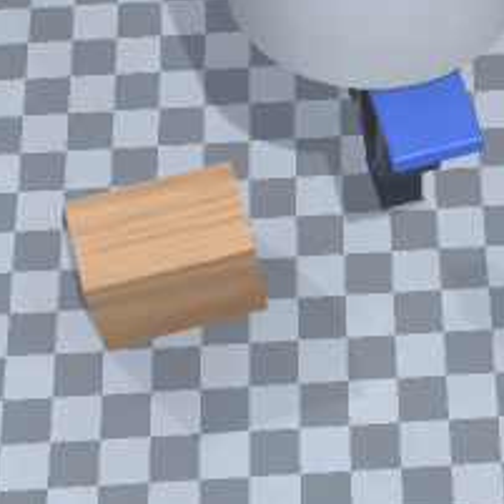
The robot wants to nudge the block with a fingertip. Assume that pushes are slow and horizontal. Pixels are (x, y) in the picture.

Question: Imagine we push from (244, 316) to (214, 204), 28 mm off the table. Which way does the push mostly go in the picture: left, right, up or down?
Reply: up

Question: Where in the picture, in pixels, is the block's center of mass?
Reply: (167, 256)

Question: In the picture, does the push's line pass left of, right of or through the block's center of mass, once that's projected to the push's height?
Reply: Right of it

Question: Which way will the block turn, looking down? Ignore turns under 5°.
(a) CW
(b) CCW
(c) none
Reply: b
